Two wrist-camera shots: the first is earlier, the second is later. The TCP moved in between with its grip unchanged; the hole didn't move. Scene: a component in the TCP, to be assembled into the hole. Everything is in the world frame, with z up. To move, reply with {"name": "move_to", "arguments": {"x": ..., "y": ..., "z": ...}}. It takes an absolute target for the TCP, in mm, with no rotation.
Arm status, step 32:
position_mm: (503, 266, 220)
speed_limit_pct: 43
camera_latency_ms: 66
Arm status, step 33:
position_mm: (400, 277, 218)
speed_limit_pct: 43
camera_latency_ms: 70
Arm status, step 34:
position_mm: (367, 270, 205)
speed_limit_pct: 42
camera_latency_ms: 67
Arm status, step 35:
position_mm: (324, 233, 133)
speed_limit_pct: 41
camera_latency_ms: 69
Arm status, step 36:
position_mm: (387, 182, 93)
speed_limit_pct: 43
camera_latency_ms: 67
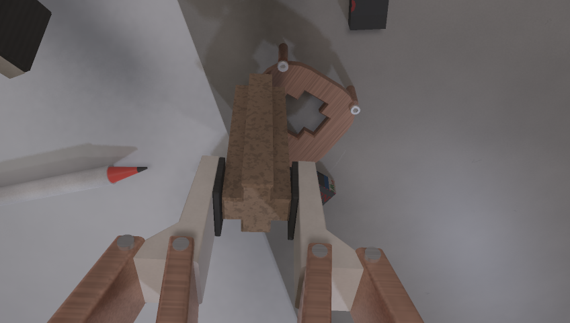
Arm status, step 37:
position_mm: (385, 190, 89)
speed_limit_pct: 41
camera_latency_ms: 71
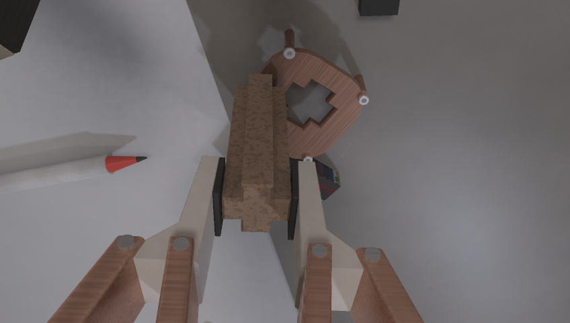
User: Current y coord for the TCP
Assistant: 190

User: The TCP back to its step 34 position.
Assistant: {"name": "move_to", "arguments": {"x": 367, "y": 270, "z": 205}}

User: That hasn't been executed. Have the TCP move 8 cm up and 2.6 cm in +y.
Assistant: {"name": "move_to", "arguments": {"x": 385, "y": 216, "z": 169}}

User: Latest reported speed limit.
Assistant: 41%
